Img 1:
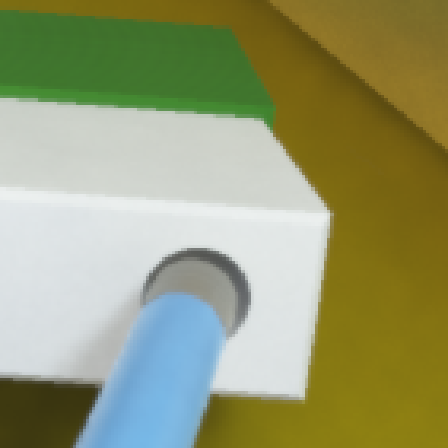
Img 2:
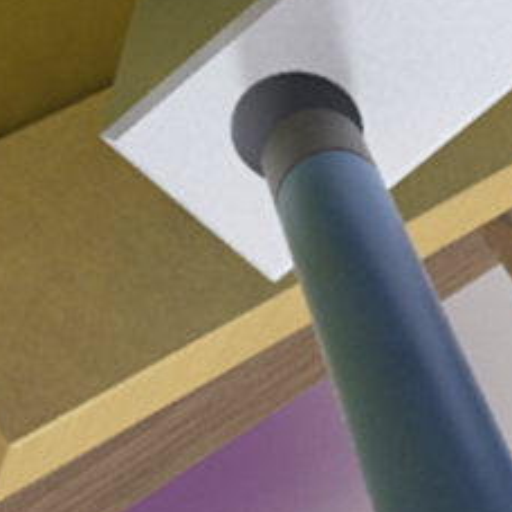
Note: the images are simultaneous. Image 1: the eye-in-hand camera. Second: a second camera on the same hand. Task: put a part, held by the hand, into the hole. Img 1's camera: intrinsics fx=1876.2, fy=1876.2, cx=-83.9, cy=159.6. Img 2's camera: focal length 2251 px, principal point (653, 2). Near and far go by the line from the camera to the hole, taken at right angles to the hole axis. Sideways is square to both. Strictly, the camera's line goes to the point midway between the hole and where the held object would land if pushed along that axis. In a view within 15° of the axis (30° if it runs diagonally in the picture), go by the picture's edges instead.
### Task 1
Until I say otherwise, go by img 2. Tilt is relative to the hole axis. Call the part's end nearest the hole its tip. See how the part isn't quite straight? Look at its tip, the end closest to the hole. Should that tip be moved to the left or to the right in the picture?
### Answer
Right
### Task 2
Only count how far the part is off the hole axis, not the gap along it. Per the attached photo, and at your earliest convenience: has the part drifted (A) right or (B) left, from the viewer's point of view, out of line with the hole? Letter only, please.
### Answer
A
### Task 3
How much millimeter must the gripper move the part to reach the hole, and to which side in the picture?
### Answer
2.0 mm to the left
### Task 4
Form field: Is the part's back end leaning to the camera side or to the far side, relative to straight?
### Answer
The back end leans 13° to the camera side.
